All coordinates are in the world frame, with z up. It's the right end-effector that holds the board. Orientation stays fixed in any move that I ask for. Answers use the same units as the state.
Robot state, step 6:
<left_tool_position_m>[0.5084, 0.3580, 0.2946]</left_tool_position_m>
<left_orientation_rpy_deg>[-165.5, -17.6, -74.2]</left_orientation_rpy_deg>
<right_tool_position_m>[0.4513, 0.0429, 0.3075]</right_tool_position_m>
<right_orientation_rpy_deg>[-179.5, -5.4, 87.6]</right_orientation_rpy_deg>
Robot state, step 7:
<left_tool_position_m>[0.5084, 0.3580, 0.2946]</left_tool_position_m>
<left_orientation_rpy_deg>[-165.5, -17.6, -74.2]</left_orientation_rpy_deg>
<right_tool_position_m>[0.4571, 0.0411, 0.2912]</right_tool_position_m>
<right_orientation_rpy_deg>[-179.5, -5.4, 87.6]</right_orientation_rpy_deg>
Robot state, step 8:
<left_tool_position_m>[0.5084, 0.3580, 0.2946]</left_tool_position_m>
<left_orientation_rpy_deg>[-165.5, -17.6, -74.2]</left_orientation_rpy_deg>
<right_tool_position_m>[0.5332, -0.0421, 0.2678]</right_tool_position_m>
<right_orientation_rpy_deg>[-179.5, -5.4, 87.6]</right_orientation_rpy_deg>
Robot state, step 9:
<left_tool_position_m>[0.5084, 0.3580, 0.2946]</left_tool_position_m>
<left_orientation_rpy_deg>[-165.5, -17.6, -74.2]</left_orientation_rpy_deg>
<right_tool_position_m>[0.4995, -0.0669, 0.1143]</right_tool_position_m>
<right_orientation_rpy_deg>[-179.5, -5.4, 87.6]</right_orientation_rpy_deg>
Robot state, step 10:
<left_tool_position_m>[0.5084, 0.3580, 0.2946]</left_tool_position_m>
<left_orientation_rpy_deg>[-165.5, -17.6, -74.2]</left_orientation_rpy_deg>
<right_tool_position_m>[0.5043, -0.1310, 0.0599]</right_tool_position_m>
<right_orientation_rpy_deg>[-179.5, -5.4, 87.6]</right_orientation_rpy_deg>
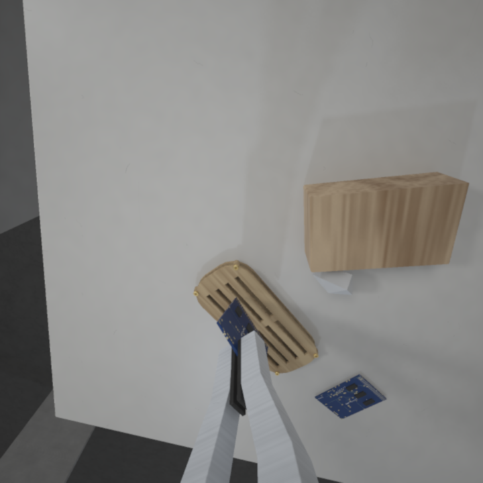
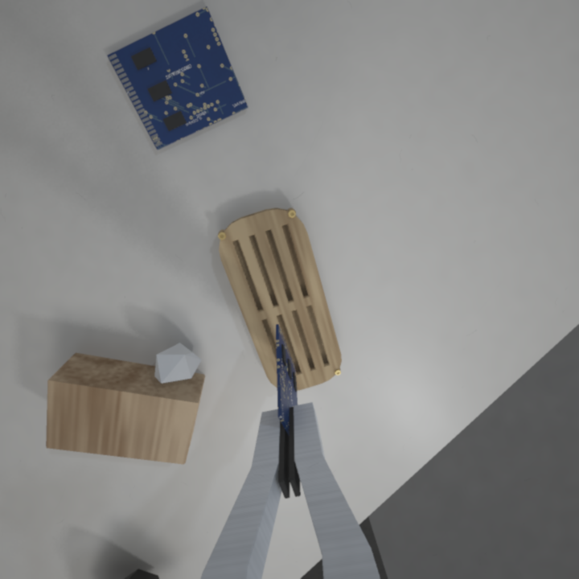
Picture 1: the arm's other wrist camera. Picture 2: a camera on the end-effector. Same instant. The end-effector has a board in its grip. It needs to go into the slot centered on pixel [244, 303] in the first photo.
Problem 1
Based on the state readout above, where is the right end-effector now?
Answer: [0.5043, -0.1310, 0.0599]
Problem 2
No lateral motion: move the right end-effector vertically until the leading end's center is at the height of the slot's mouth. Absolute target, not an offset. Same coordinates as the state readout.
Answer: [0.5043, -0.1310, 0.0457]
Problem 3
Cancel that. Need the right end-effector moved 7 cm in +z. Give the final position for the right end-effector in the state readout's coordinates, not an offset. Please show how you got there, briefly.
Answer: Now at [0.5043, -0.1310, 0.0599]
Move by [0.0000, 0.0000, 0.0700]
x: 0.5043 + 0.0000 = 0.5043
y: -0.1310 + 0.0000 = -0.1310
z: 0.0599 + 0.0700 = 0.1299
Final answer: [0.5043, -0.1310, 0.1299]
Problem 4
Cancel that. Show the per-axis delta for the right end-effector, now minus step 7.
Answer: [0.0472, -0.1721, -0.2313]
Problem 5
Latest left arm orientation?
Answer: [-165.5, -17.6, -74.2]
